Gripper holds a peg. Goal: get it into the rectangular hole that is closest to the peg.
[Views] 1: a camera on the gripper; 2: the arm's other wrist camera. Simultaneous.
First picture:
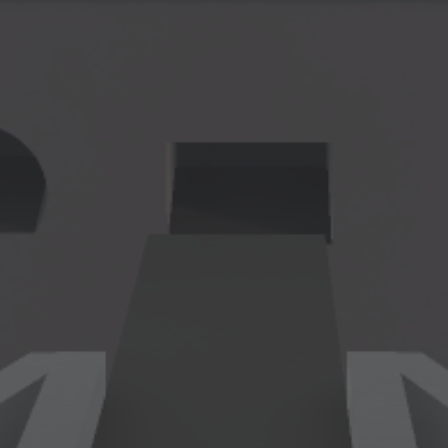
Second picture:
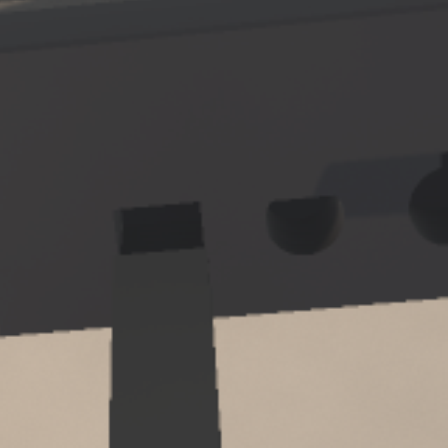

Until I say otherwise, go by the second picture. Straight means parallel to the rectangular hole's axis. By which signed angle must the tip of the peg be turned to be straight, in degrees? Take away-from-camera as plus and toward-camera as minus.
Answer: +15°
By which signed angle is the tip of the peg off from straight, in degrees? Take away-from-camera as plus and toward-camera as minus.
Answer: -15°
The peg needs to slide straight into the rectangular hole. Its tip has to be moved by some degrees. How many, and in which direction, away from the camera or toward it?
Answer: 15 degrees, away from the camera.
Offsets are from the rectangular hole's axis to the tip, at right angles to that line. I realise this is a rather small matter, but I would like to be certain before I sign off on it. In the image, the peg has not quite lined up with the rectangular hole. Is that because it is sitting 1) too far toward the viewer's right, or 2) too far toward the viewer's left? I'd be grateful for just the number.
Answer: 1
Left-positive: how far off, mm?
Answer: -1 mm
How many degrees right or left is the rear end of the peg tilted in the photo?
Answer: 2° right.
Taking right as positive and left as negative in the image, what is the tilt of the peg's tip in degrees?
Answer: -2°
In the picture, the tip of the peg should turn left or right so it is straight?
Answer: right
